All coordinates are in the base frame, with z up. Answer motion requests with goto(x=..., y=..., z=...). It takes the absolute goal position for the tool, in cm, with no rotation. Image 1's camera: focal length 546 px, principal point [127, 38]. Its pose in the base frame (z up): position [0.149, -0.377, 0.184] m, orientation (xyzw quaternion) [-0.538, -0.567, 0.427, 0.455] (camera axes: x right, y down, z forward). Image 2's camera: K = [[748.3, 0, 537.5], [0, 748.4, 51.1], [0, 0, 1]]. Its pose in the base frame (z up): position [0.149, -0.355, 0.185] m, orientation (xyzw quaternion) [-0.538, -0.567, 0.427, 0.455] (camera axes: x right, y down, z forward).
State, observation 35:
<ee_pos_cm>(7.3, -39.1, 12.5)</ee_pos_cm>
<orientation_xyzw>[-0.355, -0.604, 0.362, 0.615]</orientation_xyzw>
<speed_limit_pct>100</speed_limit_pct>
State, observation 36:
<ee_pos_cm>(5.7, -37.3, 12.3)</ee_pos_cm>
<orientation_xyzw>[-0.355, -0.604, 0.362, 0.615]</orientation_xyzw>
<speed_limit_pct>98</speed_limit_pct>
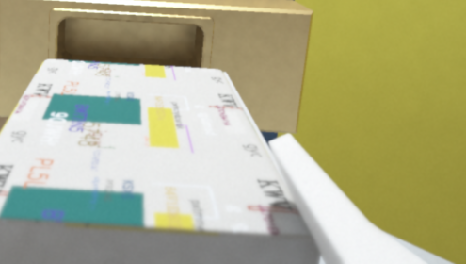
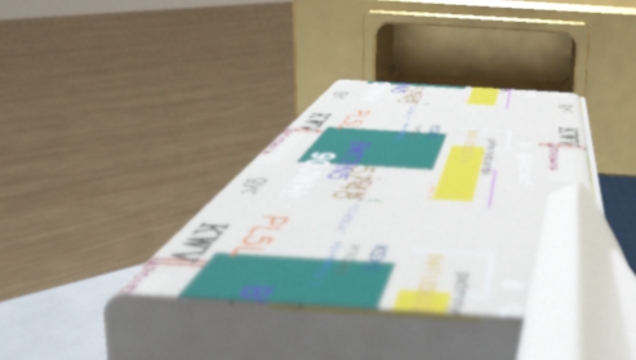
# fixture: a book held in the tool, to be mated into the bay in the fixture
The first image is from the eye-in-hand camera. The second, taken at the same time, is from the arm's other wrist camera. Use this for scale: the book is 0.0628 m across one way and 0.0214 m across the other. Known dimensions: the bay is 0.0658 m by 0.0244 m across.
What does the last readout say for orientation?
[-0.355, -0.604, 0.362, 0.615]
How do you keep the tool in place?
goto(x=5.7, y=-37.3, z=12.3)
